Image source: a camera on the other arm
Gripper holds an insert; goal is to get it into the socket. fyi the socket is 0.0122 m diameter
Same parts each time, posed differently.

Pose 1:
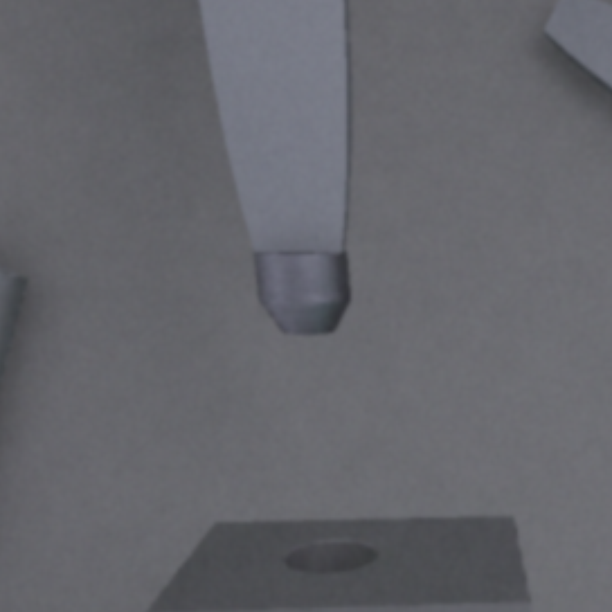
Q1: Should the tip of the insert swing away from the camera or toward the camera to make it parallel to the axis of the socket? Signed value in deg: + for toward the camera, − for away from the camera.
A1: 0
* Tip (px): x=308, y=331
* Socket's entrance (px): x=330, y=555
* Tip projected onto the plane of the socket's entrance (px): x=330, y=555

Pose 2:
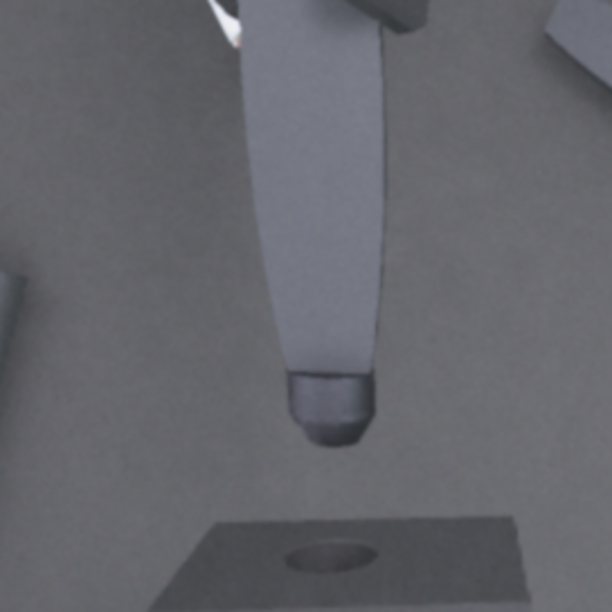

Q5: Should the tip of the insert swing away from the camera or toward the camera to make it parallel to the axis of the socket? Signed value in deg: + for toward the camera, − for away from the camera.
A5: +2
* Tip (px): x=334, y=440
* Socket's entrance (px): x=330, y=555
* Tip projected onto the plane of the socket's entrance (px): x=345, y=553

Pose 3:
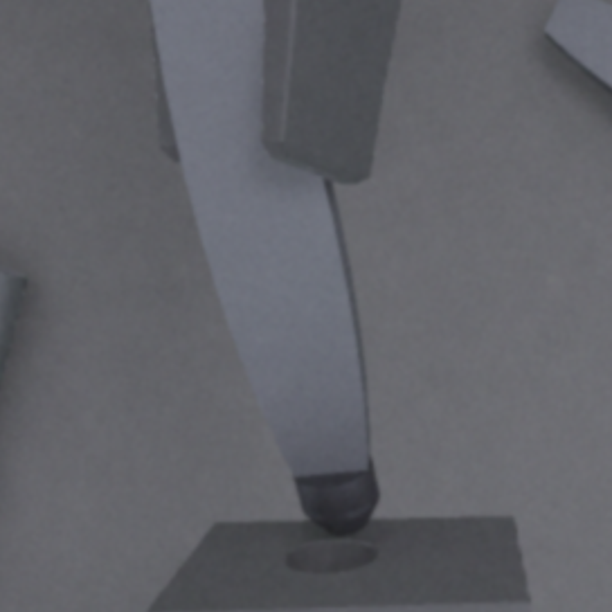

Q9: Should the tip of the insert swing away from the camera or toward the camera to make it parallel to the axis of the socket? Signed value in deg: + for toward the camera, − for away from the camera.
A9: +13
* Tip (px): x=346, y=522
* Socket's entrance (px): x=330, y=555
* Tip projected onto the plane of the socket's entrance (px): x=348, y=539

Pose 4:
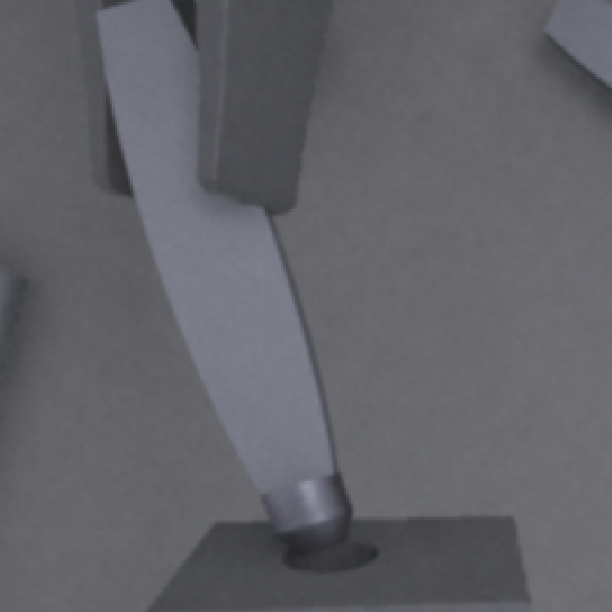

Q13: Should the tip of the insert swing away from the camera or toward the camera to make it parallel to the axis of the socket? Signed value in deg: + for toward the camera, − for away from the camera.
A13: -18
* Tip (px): x=323, y=549
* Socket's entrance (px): x=330, y=555
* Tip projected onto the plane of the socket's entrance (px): x=324, y=558

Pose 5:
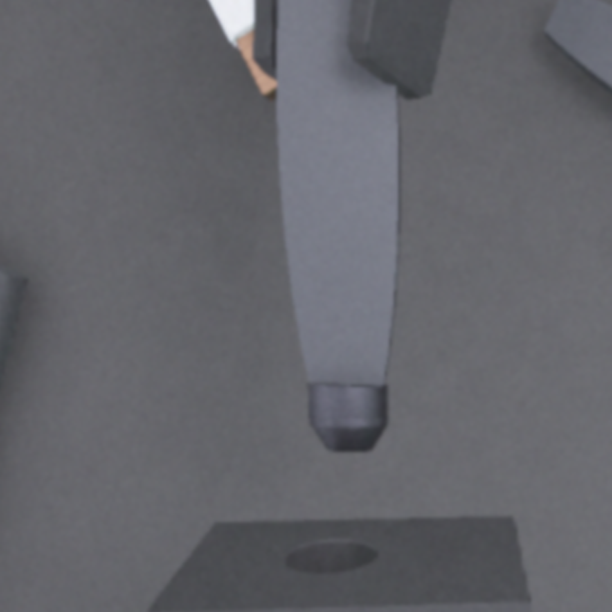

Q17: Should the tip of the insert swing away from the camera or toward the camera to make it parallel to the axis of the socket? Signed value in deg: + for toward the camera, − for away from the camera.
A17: -6
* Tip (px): x=349, y=449
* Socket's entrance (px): x=330, y=555
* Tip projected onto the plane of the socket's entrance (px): x=356, y=530

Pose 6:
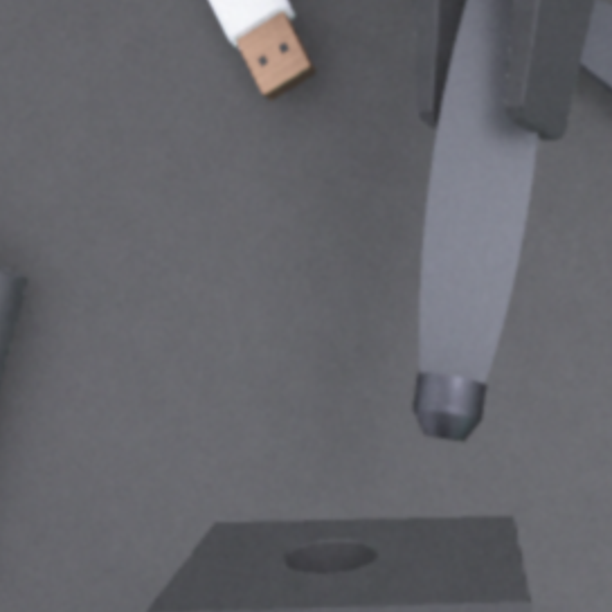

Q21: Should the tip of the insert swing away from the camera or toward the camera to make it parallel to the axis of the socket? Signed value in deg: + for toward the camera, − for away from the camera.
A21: -14
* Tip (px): x=443, y=438
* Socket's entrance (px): x=330, y=555
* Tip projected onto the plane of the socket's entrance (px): x=446, y=503

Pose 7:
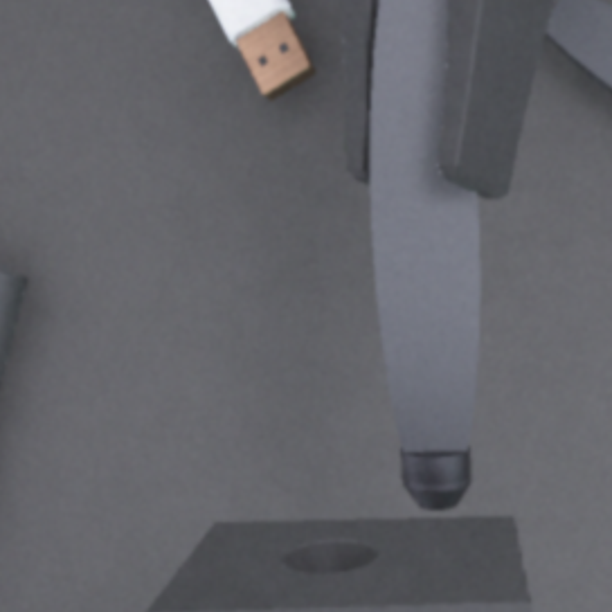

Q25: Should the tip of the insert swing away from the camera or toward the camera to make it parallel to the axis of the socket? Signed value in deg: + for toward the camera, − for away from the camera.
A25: 0
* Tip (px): x=438, y=504
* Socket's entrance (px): x=330, y=555
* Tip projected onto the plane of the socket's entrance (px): x=438, y=505
